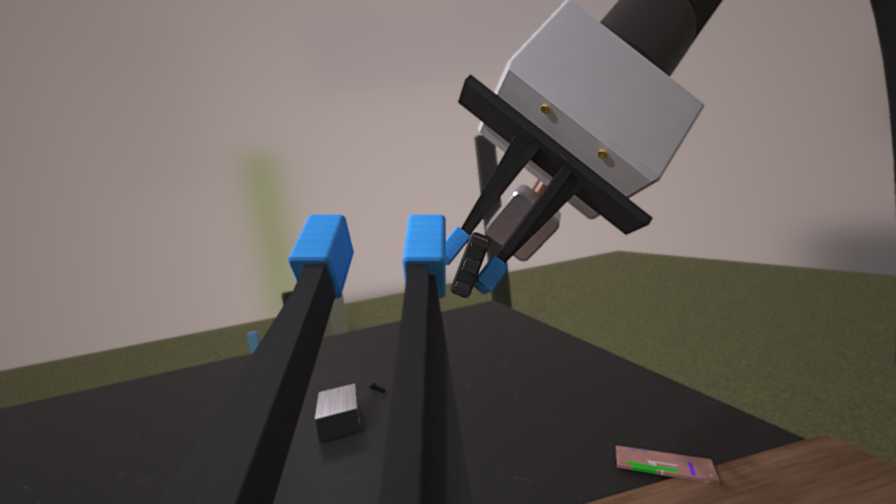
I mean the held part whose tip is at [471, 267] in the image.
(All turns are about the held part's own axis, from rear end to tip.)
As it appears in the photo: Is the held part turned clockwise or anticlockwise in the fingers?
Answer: anticlockwise
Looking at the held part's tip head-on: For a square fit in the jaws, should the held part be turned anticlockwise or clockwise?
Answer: clockwise
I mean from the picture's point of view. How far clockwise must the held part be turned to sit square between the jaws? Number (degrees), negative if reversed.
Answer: 17.8
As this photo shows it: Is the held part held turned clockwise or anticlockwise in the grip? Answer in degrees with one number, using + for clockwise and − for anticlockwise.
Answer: -17.8
